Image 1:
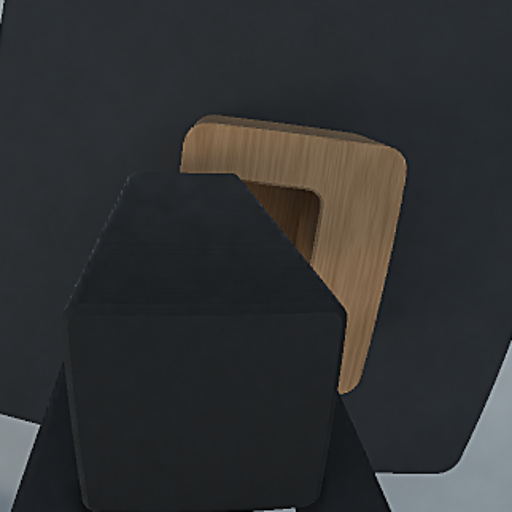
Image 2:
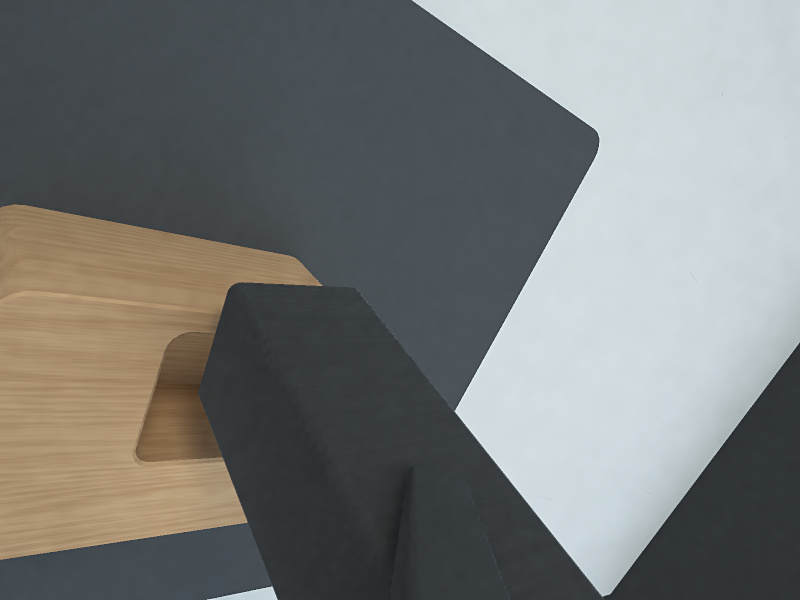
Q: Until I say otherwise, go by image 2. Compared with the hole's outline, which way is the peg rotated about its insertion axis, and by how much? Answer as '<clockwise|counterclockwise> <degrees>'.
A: counterclockwise 6
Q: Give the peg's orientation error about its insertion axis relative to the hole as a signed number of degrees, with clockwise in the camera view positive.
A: -6°
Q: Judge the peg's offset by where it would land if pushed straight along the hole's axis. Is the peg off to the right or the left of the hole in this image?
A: The right
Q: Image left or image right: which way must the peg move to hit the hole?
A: Image left
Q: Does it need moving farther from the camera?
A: Yes.
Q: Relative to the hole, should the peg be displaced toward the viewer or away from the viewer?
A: Away from the viewer
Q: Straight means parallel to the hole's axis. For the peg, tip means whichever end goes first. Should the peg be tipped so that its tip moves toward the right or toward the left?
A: Its tip should move toward the left.
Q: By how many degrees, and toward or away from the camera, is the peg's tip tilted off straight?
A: 6 degrees, toward the camera.
